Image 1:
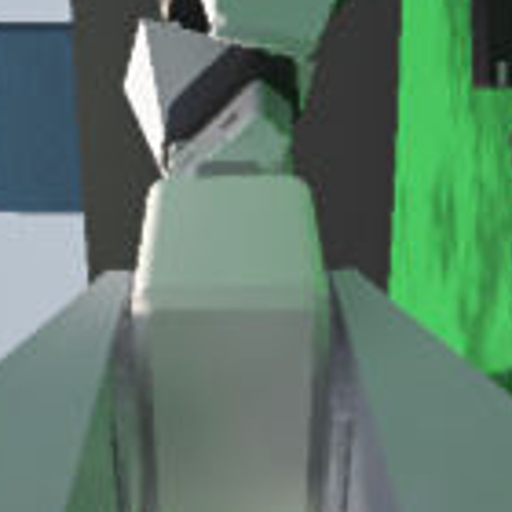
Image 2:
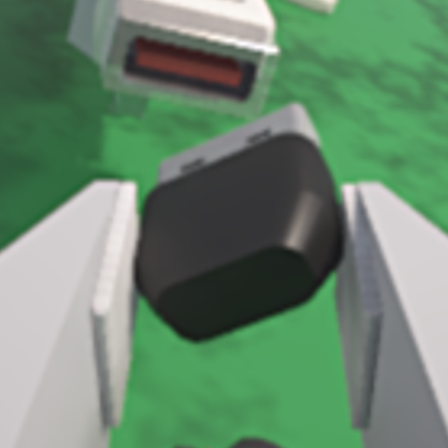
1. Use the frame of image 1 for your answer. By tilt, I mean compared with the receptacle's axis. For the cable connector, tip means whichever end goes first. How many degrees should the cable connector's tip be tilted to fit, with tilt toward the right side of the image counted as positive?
2°
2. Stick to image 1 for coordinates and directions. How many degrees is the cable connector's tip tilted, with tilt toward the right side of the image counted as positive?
-2°
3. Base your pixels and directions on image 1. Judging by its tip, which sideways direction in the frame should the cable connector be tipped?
Right
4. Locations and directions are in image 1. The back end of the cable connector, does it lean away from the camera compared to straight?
No
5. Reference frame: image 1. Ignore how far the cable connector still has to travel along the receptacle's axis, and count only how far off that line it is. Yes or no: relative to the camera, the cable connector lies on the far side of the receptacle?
Yes
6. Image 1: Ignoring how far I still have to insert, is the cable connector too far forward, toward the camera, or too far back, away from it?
It's too far back.
